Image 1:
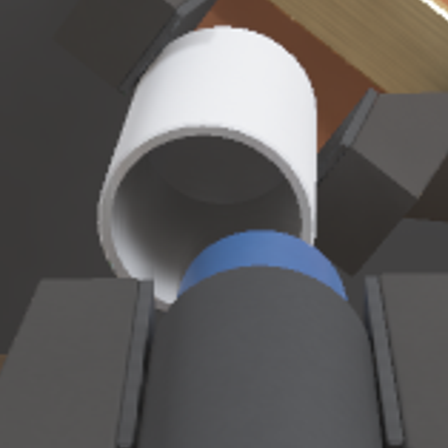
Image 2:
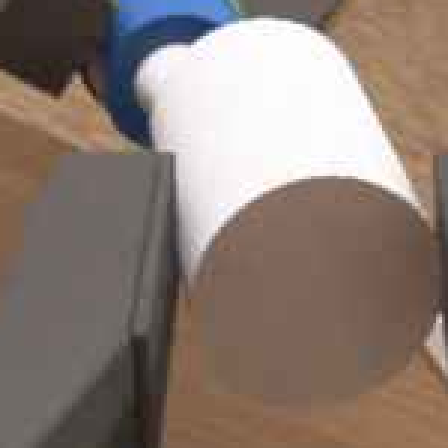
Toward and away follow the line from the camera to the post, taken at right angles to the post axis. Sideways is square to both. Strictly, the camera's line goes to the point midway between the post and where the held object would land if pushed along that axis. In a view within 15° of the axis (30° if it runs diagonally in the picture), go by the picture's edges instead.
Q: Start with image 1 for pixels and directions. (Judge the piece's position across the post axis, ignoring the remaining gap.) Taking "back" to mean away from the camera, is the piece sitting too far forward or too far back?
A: too far forward

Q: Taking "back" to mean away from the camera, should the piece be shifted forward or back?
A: back

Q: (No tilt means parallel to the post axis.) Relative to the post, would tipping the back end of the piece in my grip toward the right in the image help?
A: No

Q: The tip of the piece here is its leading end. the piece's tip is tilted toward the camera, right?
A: yes

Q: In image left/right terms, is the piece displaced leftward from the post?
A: Yes
